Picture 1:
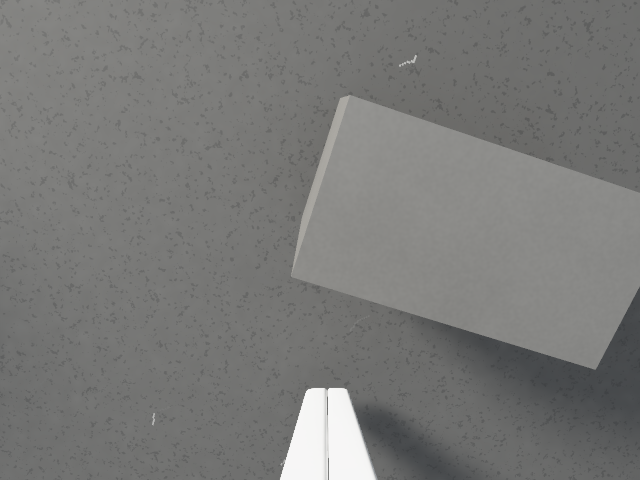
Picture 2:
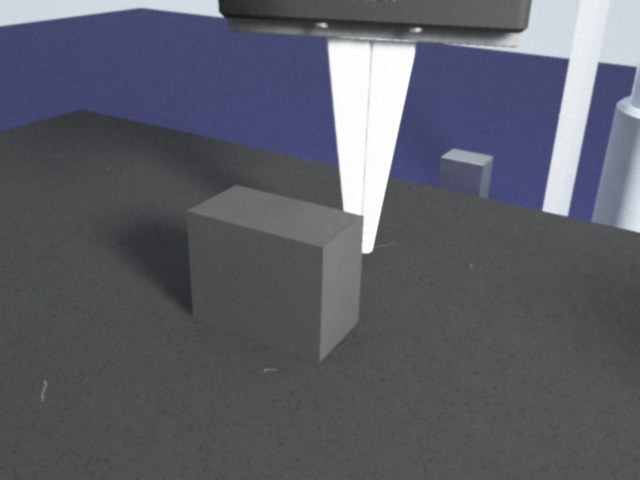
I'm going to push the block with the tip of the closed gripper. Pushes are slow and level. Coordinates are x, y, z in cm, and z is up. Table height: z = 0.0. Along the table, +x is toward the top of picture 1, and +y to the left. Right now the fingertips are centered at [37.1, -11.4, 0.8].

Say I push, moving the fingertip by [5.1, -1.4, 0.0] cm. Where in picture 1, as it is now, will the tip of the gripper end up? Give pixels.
[388, 204]

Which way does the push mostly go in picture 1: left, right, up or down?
up

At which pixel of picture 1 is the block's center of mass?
[448, 213]

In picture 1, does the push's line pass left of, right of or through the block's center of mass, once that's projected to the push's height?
Left of it

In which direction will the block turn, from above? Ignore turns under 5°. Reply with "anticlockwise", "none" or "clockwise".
clockwise
